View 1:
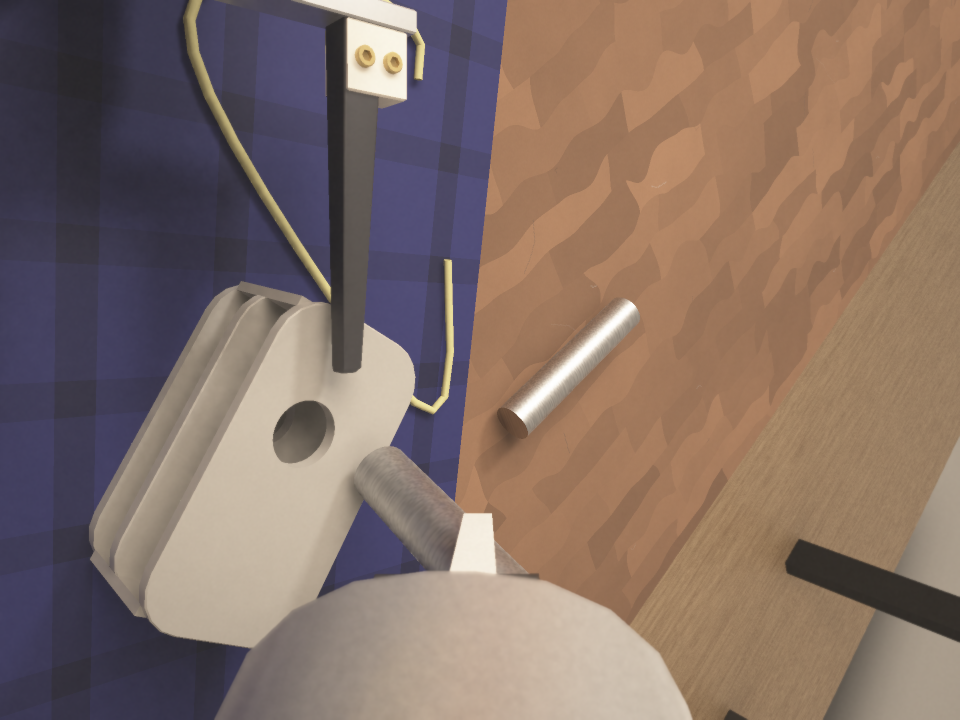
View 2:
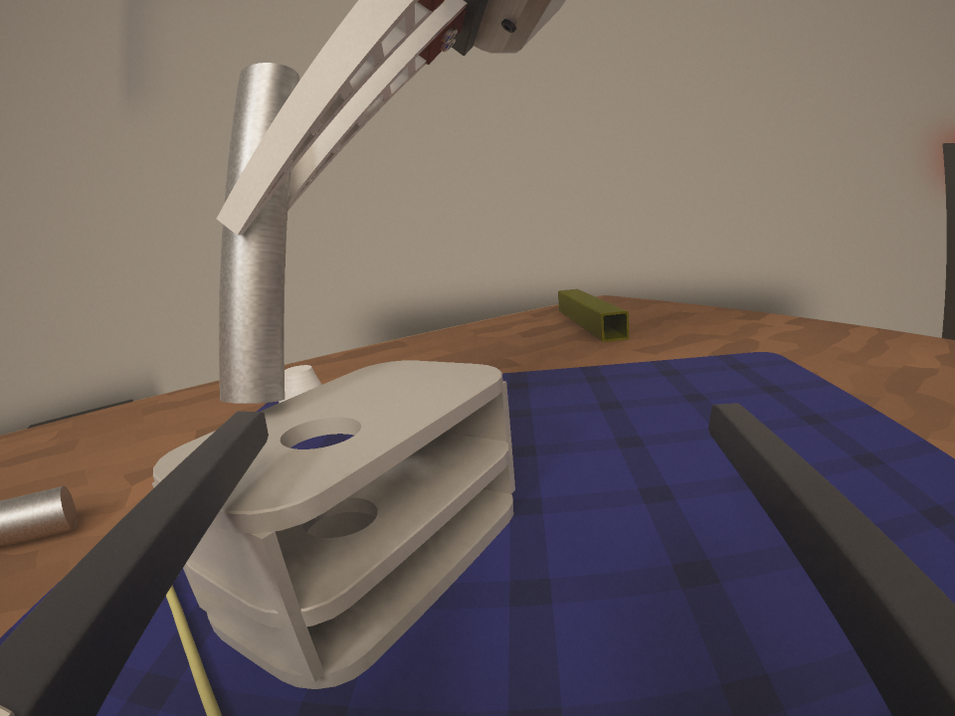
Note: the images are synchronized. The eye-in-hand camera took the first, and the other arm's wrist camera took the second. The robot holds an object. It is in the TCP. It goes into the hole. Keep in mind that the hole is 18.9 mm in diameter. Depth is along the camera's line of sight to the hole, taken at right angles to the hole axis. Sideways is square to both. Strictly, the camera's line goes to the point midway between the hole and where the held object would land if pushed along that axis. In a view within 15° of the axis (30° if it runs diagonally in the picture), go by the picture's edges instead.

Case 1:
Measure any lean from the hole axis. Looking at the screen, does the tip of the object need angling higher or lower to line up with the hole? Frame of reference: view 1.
Lower
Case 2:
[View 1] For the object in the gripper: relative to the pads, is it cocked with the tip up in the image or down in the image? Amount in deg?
up, 11°
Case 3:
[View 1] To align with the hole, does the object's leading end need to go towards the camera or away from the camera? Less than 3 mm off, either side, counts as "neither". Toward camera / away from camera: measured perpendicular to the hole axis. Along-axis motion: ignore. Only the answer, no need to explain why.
towards
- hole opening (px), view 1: (304, 434)
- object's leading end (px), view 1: (380, 472)
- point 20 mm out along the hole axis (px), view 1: (345, 455)
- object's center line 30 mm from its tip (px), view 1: (436, 530)
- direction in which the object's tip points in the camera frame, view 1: [-0.59, -0.40, 0.71]
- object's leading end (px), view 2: (252, 399)
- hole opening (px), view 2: (320, 432)
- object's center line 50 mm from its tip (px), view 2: (255, 206)
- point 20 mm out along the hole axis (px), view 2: (304, 345)
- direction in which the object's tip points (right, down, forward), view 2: [-0.01, 1.00, 0.04]
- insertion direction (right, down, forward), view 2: [0.10, 0.96, 0.25]
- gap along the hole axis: 4.8 mm
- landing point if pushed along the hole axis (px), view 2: (256, 416)
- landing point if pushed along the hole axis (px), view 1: (371, 467)
